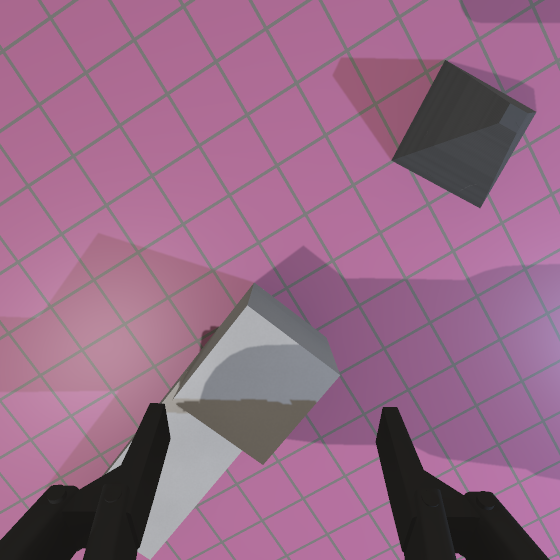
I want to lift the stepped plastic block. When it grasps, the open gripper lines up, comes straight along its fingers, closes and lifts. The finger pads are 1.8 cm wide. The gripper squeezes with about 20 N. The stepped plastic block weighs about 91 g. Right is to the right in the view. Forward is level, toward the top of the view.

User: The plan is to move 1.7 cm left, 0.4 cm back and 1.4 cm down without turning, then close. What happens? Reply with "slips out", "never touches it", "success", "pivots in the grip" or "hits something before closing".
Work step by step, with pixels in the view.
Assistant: Open fingertips: [135, 413] and [327, 416]
Their height above the table: 1.9 cm
Way in: clear.
The fingers overlap it by 2.1 cm from their tips.
They meet a corner or a slope.
That's too steep for friction to hold.
Answer: slips out

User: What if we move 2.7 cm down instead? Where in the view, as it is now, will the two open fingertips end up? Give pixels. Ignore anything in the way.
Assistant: [184, 388] and [363, 391]

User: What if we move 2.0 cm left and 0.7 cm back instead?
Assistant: [112, 439] and [321, 443]

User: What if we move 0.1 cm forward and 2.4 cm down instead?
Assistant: [183, 390] and [365, 393]

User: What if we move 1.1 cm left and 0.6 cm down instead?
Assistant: [141, 413] and [344, 416]

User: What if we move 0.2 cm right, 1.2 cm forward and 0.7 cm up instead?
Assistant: [166, 398] and [390, 402]

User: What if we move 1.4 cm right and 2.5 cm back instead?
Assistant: [210, 483] and [415, 486]

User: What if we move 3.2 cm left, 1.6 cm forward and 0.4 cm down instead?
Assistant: [79, 375] and [288, 379]
